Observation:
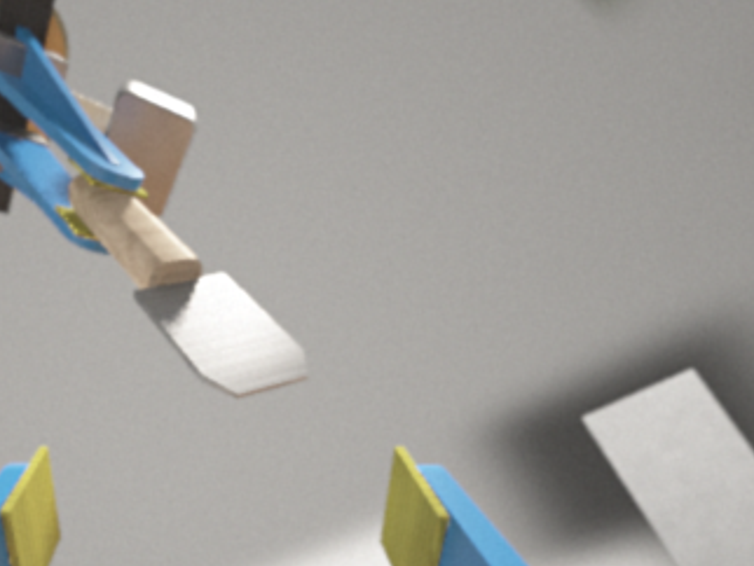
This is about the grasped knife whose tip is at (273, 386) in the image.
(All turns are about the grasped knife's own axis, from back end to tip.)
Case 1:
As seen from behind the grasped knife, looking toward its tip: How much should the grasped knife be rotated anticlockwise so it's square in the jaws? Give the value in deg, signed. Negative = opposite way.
19
